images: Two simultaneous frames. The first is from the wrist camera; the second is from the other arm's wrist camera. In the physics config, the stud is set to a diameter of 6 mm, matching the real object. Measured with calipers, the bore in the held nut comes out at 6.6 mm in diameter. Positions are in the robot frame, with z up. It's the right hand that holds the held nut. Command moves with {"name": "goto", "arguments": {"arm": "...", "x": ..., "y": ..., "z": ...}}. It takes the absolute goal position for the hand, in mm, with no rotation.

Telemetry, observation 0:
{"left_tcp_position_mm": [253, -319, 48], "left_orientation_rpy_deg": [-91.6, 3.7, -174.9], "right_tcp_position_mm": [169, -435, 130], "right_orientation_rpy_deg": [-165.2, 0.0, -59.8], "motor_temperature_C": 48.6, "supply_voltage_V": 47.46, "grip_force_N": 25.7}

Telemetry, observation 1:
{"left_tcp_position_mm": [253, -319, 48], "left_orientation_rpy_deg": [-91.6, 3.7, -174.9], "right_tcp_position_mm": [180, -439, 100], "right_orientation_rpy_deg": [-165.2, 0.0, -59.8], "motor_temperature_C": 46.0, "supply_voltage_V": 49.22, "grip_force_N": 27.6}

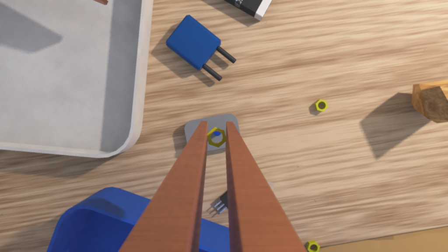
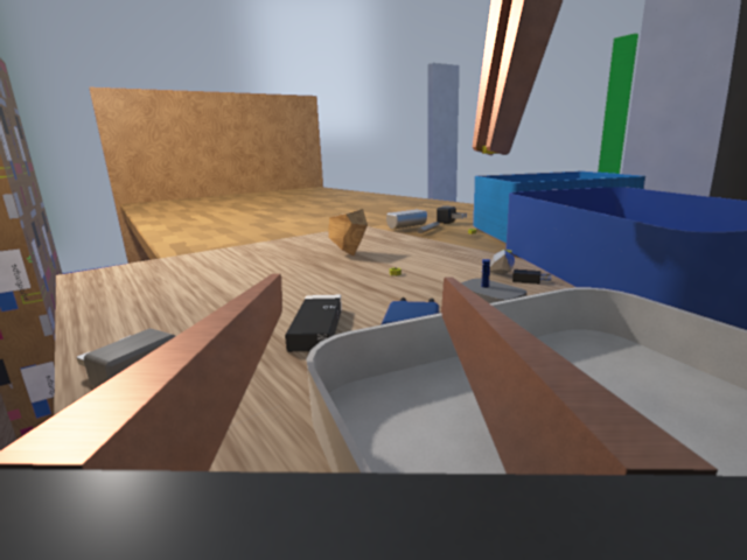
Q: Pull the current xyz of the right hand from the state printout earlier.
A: [180, -439, 100]
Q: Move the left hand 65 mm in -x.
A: {"name": "goto", "arguments": {"arm": "left", "x": 188, "y": -319, "z": 48}}
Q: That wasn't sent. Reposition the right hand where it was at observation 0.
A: {"name": "goto", "arguments": {"arm": "right", "x": 169, "y": -435, "z": 130}}
